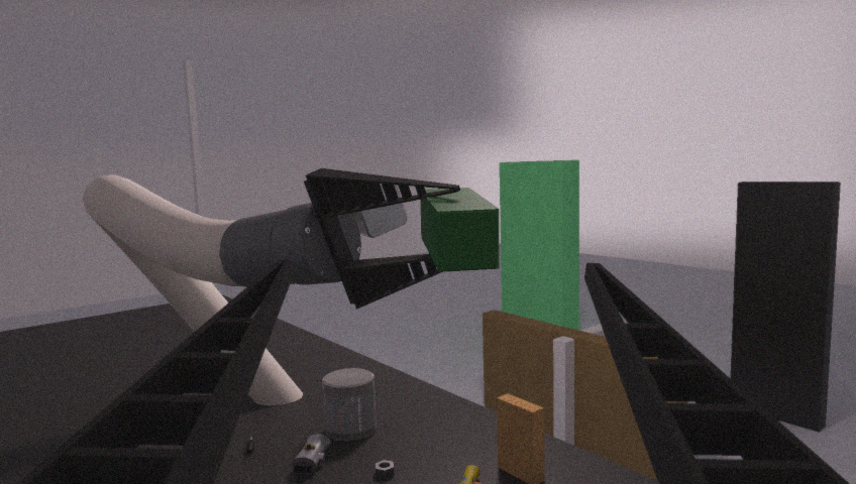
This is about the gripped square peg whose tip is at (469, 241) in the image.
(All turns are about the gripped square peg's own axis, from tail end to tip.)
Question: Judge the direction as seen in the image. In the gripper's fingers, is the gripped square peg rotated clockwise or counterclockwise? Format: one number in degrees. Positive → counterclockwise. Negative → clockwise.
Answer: -17
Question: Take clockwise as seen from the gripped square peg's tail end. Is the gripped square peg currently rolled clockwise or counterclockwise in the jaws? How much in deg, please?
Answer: 17° counterclockwise
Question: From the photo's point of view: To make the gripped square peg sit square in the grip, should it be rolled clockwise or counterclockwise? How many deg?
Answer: 17° counterclockwise
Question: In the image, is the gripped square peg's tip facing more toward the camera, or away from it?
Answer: Toward
